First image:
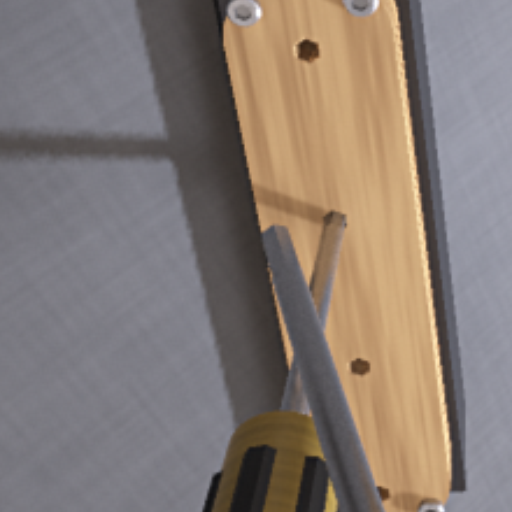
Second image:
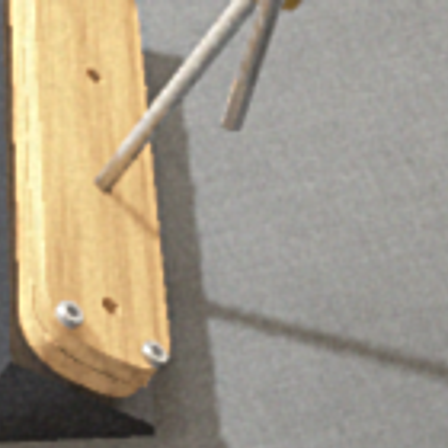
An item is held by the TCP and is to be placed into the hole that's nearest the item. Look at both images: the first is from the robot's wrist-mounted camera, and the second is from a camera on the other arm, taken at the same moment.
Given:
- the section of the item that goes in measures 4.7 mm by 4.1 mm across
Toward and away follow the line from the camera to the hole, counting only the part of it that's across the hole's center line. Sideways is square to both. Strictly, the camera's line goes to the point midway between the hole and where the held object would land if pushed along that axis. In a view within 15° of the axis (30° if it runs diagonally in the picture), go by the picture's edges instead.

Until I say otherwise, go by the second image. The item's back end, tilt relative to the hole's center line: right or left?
left
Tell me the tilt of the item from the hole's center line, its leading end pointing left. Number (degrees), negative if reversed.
-21.1
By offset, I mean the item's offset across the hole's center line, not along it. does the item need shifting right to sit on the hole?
yes
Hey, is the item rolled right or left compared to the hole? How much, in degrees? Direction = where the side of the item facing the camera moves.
left, 4.3 degrees
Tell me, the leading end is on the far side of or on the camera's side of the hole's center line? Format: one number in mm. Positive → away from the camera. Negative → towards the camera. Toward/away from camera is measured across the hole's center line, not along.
9.9
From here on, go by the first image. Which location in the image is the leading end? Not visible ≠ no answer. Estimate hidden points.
(274, 234)
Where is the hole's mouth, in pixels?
(306, 51)
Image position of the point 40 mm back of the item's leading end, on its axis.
(339, 438)
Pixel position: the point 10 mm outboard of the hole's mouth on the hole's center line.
(298, 73)
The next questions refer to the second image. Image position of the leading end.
(230, 126)
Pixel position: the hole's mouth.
(111, 306)
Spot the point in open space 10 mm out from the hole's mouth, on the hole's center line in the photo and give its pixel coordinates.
(137, 276)
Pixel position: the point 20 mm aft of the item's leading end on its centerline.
(261, 31)
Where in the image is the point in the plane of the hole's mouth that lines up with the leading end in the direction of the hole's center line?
(108, 270)
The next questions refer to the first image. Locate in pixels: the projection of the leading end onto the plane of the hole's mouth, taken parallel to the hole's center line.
(315, 101)
